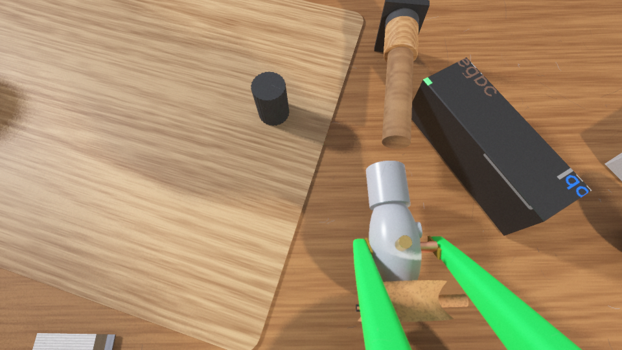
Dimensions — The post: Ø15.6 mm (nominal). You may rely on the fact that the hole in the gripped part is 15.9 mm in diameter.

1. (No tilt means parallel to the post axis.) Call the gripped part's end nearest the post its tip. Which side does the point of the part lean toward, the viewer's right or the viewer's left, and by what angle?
The viewer's left, 10°
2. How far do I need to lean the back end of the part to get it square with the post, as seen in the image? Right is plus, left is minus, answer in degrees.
-10°
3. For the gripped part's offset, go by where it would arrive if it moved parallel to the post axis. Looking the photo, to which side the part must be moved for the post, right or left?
Right
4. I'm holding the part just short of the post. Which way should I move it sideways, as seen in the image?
Right.
